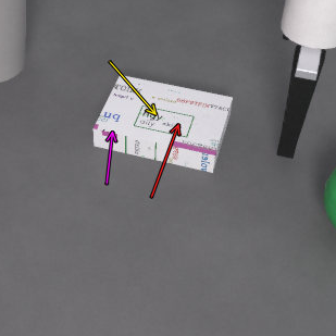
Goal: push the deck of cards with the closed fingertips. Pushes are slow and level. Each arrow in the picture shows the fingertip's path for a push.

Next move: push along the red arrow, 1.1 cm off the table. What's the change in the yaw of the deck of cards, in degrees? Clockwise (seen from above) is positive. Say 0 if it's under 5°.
-16
